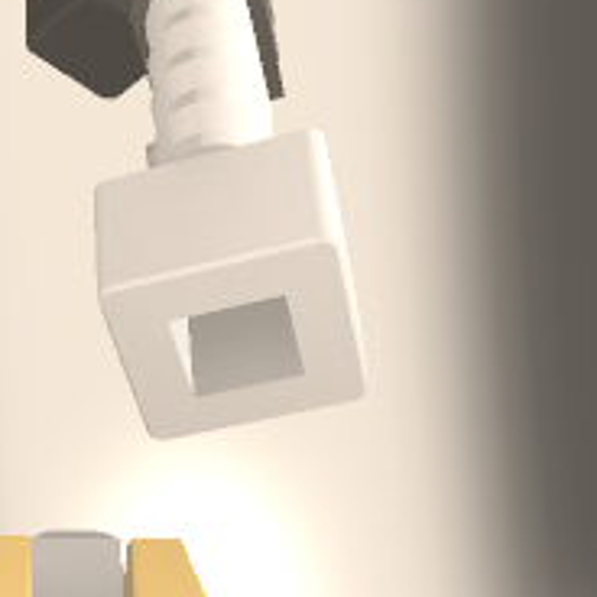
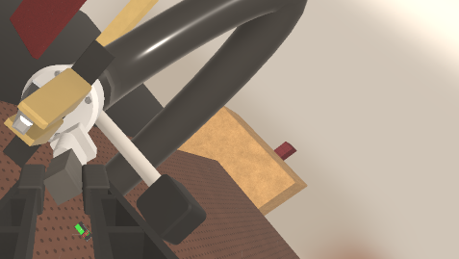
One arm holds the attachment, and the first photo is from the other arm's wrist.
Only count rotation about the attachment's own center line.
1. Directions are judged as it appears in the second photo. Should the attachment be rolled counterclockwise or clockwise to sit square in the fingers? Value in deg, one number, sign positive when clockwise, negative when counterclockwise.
32

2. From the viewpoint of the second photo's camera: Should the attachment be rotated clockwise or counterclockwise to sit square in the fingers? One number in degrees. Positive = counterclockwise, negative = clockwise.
-32

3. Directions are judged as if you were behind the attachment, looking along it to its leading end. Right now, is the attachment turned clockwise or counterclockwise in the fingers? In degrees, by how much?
Counterclockwise, 32 degrees

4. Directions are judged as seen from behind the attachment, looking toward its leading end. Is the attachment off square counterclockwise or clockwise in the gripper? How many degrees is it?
Counterclockwise, 32 degrees
